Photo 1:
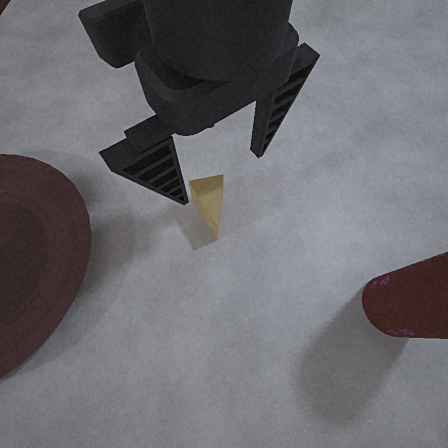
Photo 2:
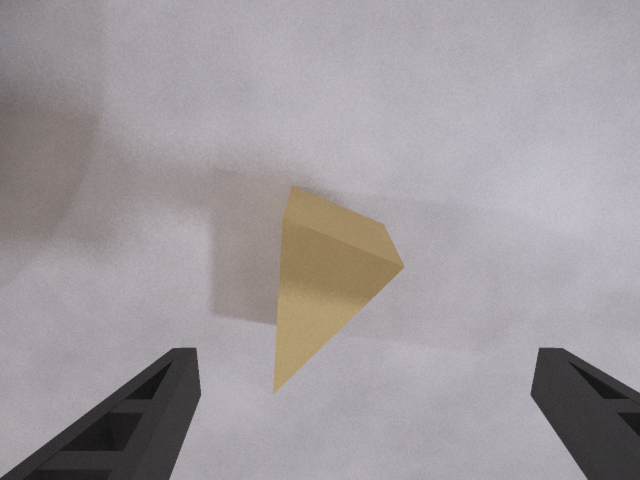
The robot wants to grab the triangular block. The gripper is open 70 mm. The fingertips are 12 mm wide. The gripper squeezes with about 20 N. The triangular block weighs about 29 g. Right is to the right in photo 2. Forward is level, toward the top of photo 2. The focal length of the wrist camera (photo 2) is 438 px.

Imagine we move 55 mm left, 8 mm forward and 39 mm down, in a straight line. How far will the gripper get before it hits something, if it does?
About 46 mm

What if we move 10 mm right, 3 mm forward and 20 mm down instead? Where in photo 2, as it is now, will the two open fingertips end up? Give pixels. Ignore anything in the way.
[260, 312] and [539, 312]

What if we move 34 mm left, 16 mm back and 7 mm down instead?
[68, 411] and [366, 411]
